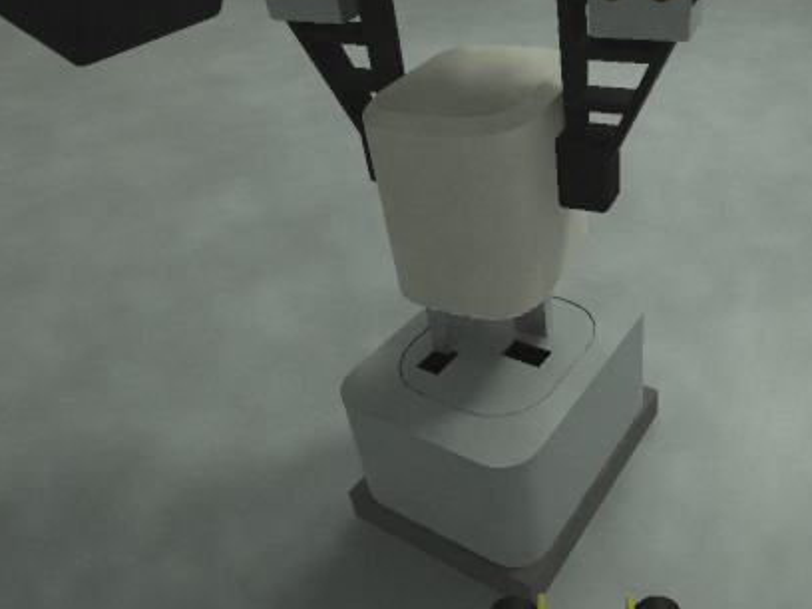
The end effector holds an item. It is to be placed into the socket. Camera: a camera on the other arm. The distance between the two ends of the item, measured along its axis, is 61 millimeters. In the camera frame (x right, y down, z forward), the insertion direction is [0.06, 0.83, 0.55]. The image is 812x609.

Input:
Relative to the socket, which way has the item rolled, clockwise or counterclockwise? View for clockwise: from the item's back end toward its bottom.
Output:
counterclockwise
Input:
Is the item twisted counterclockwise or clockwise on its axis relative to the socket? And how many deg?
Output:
counterclockwise, 9°
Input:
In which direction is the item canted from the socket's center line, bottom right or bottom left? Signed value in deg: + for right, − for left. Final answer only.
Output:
0
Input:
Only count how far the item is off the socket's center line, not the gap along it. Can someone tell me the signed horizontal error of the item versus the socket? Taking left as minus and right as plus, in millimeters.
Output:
+2 mm
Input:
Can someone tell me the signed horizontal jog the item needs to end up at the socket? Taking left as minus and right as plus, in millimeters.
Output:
-2 mm
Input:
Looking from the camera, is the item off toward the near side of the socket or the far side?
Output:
Far side
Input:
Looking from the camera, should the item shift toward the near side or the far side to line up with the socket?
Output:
Near side
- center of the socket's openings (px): [499, 343]
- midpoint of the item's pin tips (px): [505, 325]
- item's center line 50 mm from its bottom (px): [481, 129]
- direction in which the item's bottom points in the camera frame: [0.06, 0.83, 0.55]
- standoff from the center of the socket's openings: 1 mm
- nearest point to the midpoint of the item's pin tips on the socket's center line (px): [499, 341]
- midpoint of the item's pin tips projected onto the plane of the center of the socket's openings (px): [505, 327]
